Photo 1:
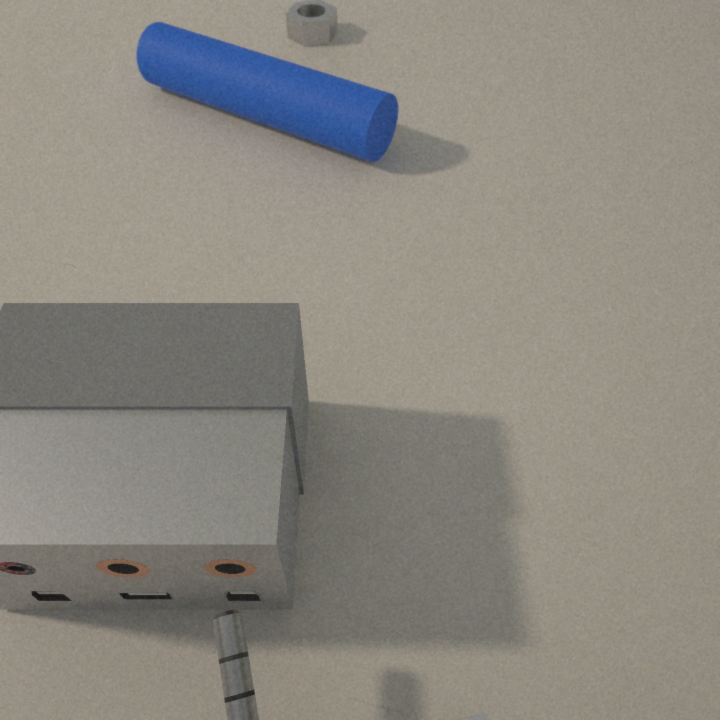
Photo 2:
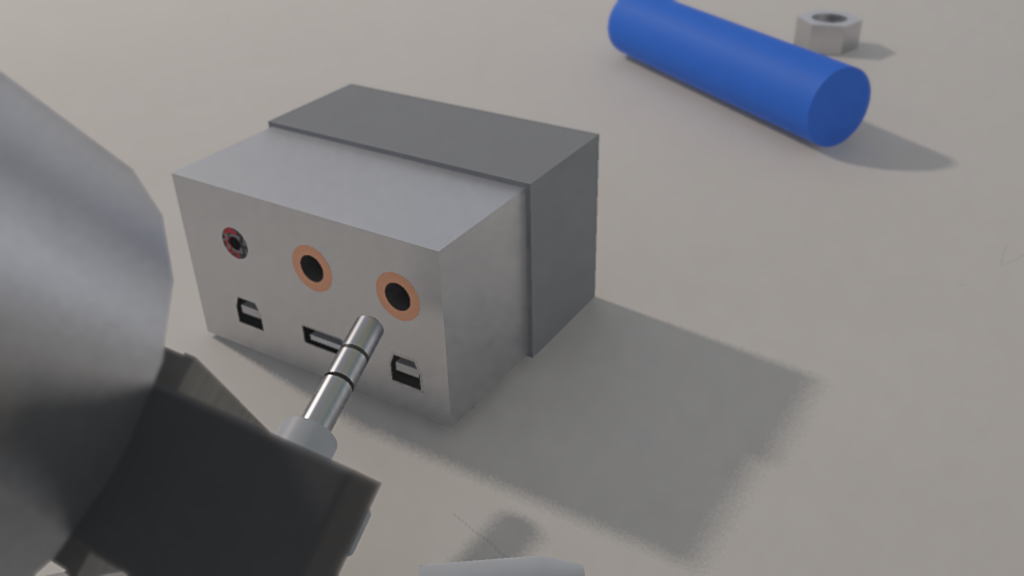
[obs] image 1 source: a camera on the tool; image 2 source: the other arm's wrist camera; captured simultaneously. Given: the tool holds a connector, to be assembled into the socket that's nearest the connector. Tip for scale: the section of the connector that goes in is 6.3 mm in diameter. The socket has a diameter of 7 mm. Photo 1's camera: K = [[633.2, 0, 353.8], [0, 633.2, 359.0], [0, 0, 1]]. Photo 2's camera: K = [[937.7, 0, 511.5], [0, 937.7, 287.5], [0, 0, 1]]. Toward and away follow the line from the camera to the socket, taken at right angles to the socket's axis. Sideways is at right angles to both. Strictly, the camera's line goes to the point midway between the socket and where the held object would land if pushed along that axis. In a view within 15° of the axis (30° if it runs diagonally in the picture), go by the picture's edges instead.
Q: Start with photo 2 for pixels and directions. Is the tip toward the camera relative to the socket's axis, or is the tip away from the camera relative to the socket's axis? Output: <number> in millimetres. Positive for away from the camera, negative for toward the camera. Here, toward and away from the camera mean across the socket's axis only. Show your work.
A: Photo 2: tip at (371, 323), socket at (397, 296)
Photo 1: tip at (226, 612), socket at (230, 568)
Let g be the gap along the axis, d the offset away from photo 2's camera, and s the offset downward in photo 2
s ≈ 1.2 mm
In photo 2 it looks 7.7 mm out along the axis: 0.76 g + 0.65 d = 7.7
In photo 1 it looks 0.3 mm across the axis (right is positive): -0.58 d + 0.81 s = 0.3
Solving: g = 9.1 mm, d = 1.2 mm
Answer: 1.2
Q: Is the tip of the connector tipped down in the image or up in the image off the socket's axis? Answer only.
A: up
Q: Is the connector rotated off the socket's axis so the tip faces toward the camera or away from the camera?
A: away
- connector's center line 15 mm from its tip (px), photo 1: (238, 685)
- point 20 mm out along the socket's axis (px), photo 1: (218, 663)
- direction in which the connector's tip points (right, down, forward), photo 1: [-0.25, -0.88, 0.41]
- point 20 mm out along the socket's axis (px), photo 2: (336, 342)
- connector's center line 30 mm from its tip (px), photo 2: (309, 436)
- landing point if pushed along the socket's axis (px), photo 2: (398, 303)
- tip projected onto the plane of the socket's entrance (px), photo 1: (231, 571)
